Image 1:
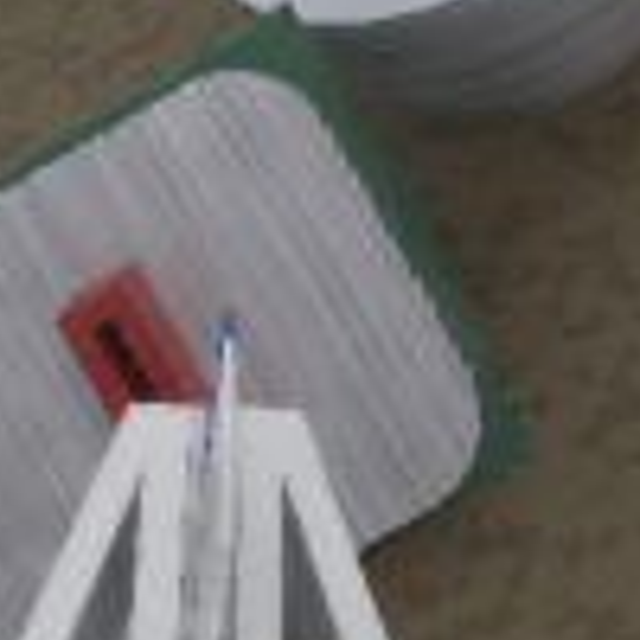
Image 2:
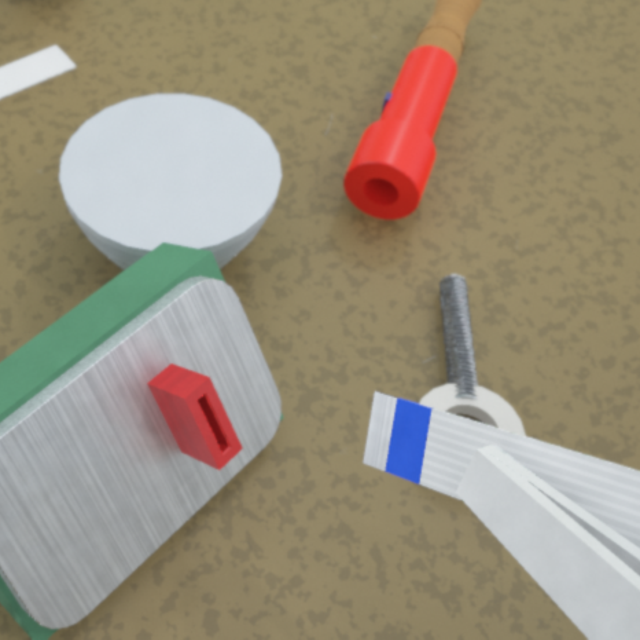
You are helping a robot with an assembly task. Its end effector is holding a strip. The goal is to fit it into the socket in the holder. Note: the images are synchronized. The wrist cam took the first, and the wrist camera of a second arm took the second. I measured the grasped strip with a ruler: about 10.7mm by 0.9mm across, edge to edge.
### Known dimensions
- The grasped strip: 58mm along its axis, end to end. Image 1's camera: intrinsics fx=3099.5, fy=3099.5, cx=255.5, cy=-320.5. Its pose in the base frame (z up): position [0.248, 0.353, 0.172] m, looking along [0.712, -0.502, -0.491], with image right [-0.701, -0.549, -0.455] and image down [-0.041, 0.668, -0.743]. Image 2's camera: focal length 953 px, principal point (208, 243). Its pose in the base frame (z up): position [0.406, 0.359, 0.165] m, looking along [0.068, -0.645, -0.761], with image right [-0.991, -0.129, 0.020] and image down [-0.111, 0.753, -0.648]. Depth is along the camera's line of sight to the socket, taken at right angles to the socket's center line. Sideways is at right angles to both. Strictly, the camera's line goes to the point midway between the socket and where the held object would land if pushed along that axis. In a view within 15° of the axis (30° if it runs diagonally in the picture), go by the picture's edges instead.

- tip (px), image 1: (218, 391)
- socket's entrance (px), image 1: (141, 394)
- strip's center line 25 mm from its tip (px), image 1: (215, 487)
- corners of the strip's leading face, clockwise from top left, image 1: (223, 308), (236, 309), (213, 475), (200, 473)
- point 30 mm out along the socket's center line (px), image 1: (100, 489)
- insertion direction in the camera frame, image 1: [0.05, 0.03, 1.00]
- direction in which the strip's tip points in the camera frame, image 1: [-0.01, 0.01, 1.00]
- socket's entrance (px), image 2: (214, 424)
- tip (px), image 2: (370, 427)
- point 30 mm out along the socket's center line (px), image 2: (346, 479)
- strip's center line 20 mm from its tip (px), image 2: (489, 467)
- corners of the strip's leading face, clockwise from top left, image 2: (374, 391), (378, 391), (366, 462), (363, 463)
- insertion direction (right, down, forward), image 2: [-0.61, -0.11, 0.78]
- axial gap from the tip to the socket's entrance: 27.5 mm
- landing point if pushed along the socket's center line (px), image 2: (250, 384)
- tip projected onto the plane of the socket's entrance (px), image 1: (241, 316)
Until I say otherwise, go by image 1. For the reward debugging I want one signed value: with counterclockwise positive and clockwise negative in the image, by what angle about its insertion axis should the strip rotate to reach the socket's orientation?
39°
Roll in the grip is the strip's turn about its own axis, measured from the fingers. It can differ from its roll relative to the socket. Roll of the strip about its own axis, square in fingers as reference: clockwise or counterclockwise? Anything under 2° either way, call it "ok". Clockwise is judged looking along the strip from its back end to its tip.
clockwise
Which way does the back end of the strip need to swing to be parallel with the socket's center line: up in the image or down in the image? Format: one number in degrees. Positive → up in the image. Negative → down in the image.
1
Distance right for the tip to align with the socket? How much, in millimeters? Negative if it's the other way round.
-7.3
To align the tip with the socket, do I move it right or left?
left
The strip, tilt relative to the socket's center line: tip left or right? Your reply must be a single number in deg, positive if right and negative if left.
-3
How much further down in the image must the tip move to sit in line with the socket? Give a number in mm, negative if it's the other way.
5.8
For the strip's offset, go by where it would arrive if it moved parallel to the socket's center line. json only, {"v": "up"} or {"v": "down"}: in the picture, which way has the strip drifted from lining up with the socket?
{"v": "up"}
